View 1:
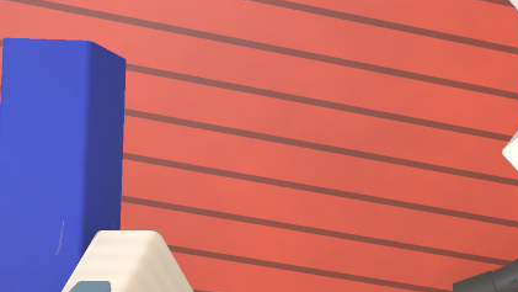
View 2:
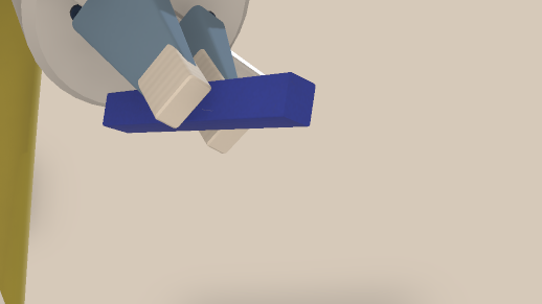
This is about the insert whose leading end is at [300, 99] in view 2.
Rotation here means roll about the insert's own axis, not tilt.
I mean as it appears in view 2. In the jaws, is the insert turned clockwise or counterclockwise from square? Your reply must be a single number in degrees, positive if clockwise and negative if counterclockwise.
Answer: -8
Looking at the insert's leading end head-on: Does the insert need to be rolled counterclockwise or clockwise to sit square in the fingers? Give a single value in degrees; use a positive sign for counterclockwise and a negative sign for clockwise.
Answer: -8
